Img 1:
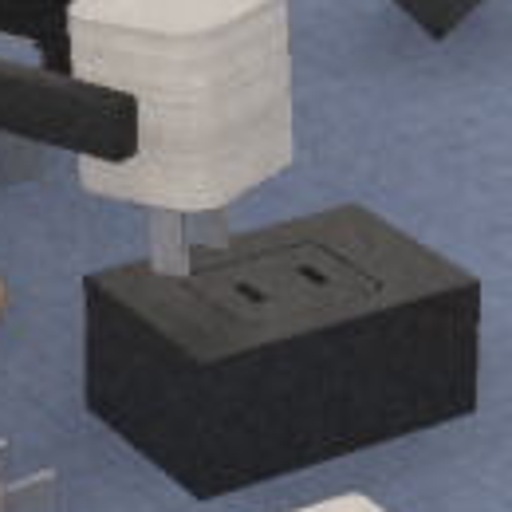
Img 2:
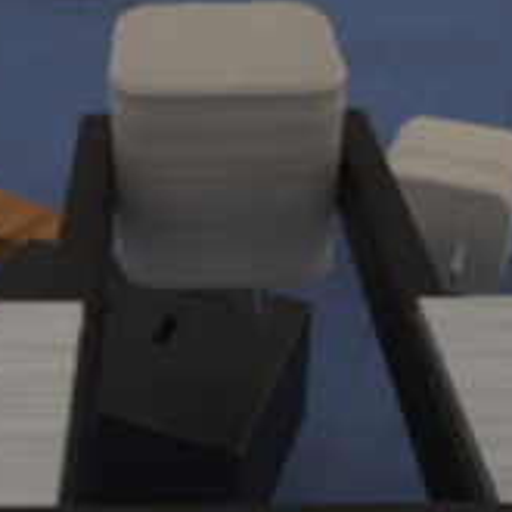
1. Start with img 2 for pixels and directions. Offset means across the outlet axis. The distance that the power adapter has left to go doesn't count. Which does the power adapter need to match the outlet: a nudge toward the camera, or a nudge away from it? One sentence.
It needs a nudge away from the camera.

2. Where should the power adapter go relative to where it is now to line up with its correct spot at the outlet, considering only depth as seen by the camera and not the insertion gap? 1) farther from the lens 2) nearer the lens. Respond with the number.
1

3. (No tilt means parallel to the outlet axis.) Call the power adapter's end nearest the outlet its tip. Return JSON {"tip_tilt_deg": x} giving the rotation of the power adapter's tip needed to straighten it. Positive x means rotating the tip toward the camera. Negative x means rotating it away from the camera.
{"tip_tilt_deg": 4}

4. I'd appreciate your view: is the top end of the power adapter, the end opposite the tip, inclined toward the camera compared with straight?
Yes

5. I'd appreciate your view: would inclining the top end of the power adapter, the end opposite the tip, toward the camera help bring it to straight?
No

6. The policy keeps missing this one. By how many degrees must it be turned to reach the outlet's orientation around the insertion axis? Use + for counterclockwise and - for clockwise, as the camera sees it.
-23°

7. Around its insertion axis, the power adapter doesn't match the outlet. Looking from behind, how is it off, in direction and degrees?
Counter-clockwise by 23°

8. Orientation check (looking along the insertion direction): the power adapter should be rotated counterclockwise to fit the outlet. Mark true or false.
False

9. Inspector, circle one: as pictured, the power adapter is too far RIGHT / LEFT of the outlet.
Right

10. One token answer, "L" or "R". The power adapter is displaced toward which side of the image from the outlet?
R
